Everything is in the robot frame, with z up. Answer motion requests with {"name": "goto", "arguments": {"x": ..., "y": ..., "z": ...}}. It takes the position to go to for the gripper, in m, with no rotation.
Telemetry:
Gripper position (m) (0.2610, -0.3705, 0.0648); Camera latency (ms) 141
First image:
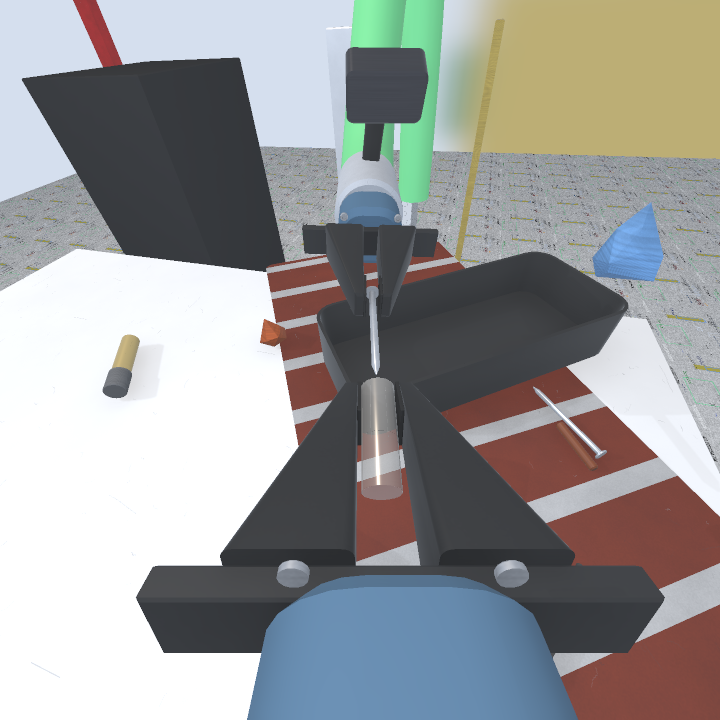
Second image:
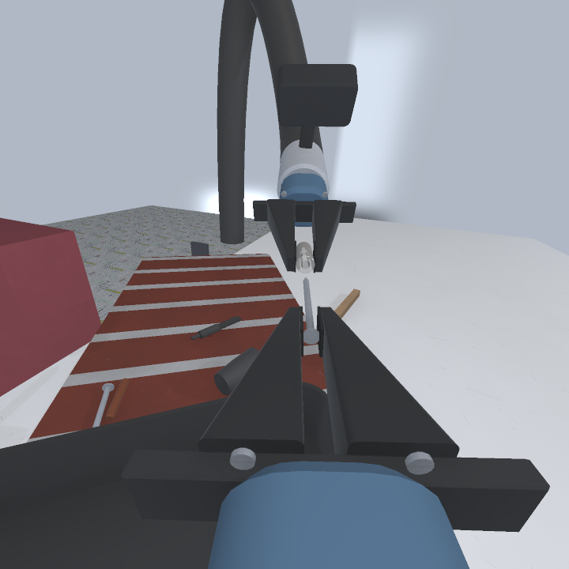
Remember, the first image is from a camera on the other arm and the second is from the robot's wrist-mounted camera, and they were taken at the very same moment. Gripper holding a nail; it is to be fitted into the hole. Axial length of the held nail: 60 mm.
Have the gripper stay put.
{"name": "goto", "arguments": {"x": 0.2610, "y": -0.3705, "z": 0.0648}}
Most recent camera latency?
141 ms
